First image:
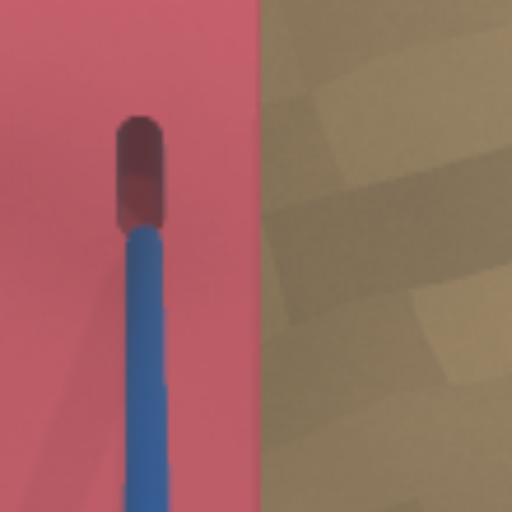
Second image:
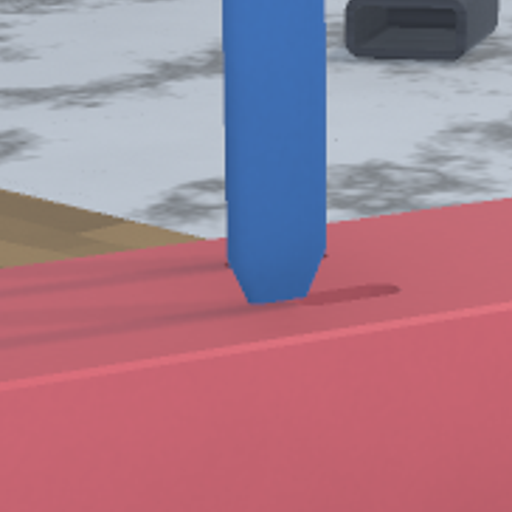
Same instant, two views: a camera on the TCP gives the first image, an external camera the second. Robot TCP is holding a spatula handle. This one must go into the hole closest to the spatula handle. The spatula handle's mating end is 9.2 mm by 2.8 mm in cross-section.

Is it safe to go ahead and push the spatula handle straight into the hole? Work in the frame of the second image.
No. Shift the spatula handle 6 mm right and 3 mm to the far side. Then push it straight in.
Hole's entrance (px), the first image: (140, 178)
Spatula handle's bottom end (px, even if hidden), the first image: (144, 263)
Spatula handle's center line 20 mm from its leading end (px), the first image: (145, 355)
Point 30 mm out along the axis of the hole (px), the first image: (140, 310)
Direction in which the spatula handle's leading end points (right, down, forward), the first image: [-0.03, -0.31, 0.95]
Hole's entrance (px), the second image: (346, 294)
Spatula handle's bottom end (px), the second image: (277, 298)
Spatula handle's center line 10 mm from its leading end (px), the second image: (276, 183)
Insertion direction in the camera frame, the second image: [0.02, 0.93, 0.37]
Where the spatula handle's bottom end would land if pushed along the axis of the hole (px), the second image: (277, 306)
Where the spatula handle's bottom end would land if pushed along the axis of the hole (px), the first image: (144, 261)
